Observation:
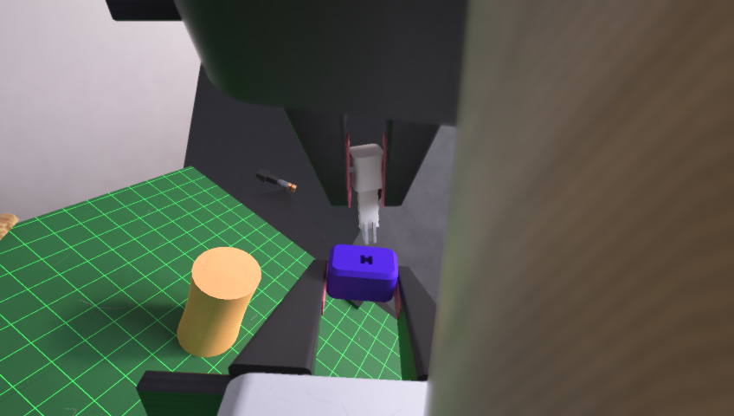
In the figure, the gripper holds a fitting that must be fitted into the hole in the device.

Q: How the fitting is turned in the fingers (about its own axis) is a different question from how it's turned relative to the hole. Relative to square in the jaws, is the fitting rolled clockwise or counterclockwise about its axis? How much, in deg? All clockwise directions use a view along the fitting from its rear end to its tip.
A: Can't tell exactly from this view: probably between 3 degrees clockwise and 30 degrees counterclockwise. I'd look again from closer, or from another side.

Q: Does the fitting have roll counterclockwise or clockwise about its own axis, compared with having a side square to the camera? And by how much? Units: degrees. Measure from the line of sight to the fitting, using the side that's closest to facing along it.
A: Can't tell exactly from this view: probably between 7 degrees clockwise and 26 degrees counterclockwise. I'd look again from closer, or from another side.
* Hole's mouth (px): [366, 259]

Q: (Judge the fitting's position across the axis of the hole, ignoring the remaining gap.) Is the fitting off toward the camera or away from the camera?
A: toward the camera

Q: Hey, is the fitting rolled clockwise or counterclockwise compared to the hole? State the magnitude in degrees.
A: Can't tell exactly from this view: probably between 1 degree clockwise and 32 degrees counterclockwise. A closer look or another angle would help.
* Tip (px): [369, 240]

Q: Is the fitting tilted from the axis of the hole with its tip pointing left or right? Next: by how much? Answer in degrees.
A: 9 degrees right

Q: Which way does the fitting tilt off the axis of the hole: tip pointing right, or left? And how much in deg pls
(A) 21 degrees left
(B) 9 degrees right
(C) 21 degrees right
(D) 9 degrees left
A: B
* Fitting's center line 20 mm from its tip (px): [367, 198]
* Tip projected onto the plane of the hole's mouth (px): [366, 262]
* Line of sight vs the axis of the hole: 47 degrees

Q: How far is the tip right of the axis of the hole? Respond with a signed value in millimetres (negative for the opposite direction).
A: 0
